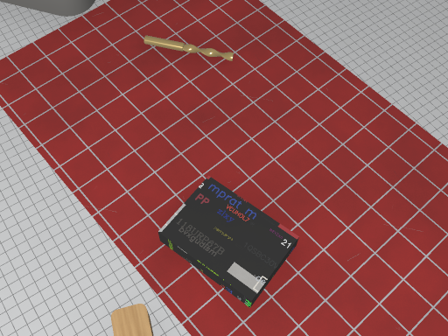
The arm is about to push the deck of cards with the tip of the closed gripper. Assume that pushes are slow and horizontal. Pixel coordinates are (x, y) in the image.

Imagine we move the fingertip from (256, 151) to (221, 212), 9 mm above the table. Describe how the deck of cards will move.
It slides, and turns counterclockwise by about 20° (seen from above).

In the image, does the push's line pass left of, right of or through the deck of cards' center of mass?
Left of it

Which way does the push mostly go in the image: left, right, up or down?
down
